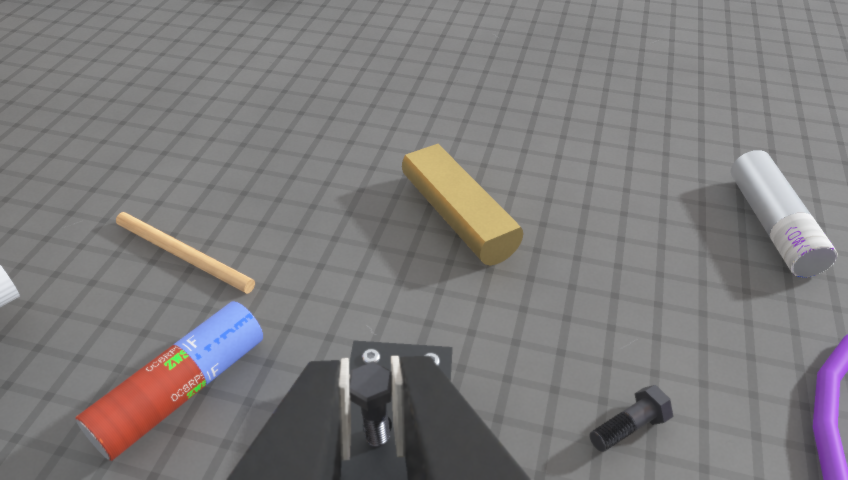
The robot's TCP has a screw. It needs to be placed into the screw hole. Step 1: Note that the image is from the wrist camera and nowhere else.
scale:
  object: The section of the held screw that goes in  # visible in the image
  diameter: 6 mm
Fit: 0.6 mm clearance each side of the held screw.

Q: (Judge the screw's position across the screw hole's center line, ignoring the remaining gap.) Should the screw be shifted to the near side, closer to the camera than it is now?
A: No
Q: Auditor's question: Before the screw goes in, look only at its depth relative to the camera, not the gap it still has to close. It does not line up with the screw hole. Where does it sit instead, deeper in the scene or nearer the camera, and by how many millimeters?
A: Nearer the camera, 3.0 mm
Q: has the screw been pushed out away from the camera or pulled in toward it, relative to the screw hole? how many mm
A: pulled in toward the camera, 3.0 mm
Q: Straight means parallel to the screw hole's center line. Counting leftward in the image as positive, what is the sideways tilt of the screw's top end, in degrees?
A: 2°
